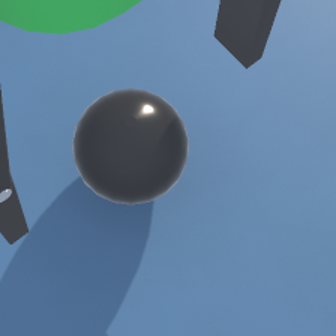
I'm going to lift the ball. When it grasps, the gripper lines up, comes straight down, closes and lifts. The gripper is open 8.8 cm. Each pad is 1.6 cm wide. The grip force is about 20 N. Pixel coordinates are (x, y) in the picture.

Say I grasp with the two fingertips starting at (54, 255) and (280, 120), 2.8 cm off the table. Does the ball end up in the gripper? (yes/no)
no
